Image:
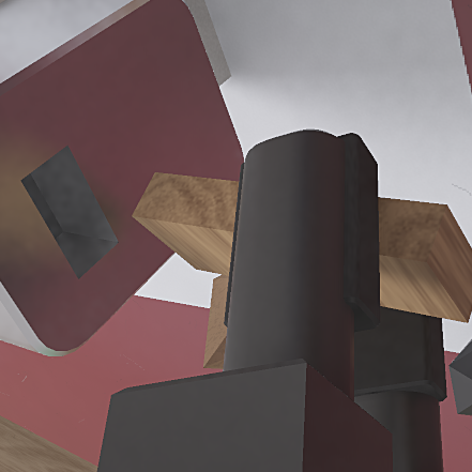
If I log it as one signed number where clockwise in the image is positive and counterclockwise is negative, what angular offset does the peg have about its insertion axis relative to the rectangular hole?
-22°

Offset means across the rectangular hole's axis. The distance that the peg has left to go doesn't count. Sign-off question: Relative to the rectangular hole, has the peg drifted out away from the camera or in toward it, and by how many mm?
Out away from the camera, 13 mm

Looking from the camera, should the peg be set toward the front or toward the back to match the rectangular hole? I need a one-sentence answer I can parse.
It should be set toward the front.
